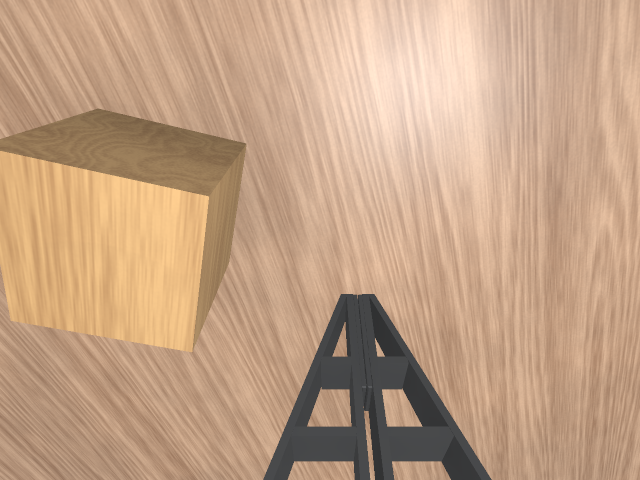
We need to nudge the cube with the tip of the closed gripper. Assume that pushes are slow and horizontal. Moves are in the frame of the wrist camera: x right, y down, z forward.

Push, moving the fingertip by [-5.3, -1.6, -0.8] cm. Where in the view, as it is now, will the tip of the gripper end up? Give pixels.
[163, 254]

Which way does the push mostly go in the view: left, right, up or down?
left

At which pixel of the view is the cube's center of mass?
[142, 222]

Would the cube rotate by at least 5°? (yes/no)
no

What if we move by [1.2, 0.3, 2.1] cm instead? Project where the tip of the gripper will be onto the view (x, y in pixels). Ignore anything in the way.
[384, 304]

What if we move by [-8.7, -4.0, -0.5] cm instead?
[41, 166]

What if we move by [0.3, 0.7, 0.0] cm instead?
[366, 331]

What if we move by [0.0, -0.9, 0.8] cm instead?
[354, 274]

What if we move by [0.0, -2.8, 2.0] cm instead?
[350, 214]

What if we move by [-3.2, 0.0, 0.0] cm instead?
[245, 307]

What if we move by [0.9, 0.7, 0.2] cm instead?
[387, 330]
